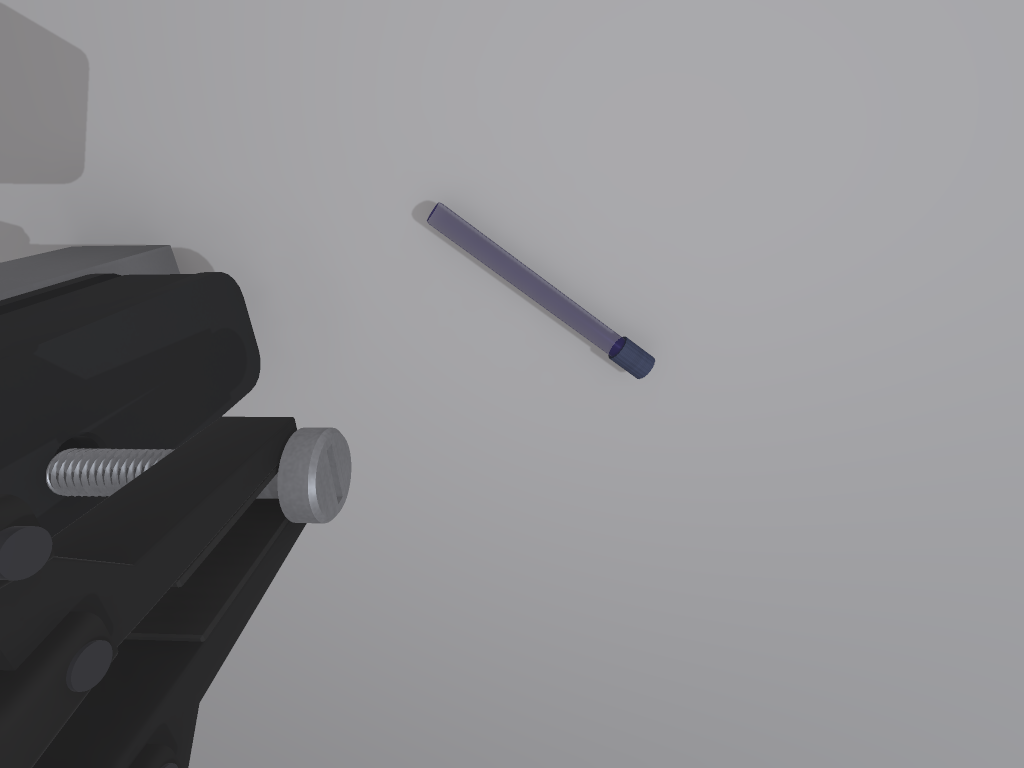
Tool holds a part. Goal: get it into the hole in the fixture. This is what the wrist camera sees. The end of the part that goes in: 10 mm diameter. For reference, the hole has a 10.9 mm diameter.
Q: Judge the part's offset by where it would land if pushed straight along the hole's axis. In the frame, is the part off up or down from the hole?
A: down
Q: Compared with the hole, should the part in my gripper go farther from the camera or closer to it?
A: It should go farther from the camera.
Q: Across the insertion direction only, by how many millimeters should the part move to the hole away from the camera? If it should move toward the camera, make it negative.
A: +3 mm
